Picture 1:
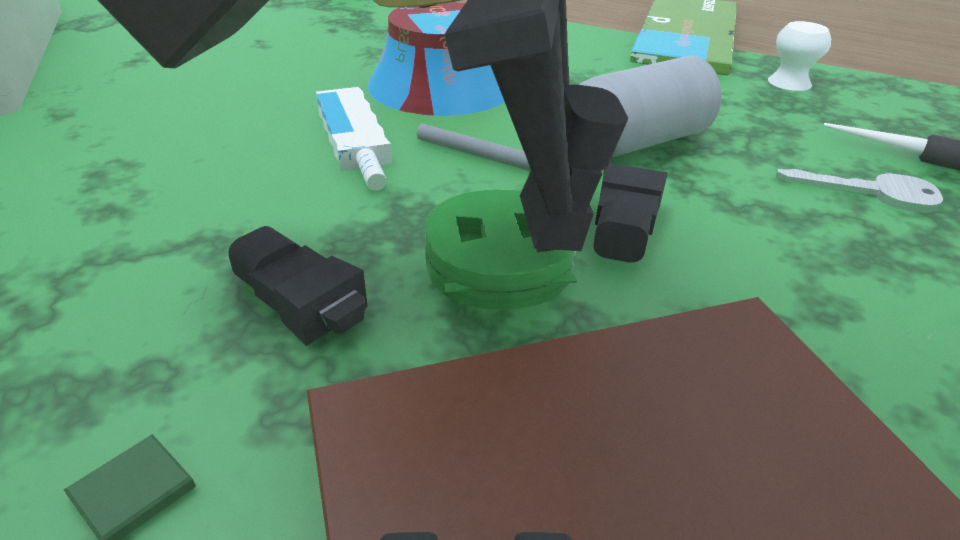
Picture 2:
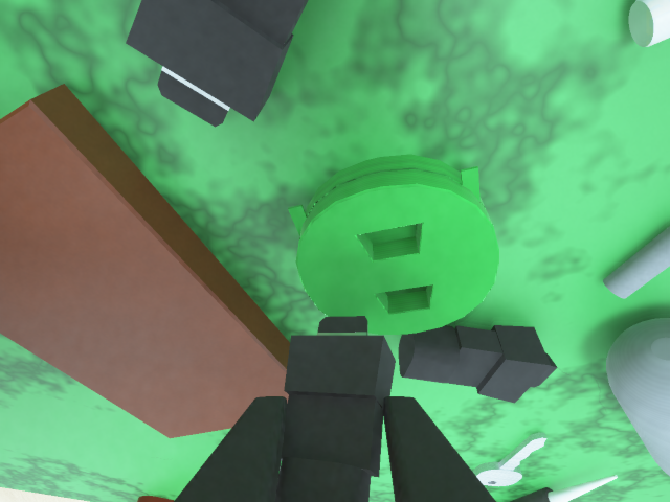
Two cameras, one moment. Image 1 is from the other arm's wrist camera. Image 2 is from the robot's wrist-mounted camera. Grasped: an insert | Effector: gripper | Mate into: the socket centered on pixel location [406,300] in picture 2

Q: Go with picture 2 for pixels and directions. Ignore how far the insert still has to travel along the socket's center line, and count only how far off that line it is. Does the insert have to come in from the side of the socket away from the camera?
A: Yes

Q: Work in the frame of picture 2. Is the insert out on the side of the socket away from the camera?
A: Yes

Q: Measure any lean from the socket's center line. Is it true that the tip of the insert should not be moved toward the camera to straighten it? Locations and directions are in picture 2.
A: Yes

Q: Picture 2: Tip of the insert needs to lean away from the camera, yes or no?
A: Yes

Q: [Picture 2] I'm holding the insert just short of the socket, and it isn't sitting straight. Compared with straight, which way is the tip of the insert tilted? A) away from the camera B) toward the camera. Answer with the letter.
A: B

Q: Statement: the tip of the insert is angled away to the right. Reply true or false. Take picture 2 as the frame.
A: true

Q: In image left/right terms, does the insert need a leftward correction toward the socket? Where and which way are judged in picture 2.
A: No

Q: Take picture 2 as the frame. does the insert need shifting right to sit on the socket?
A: yes
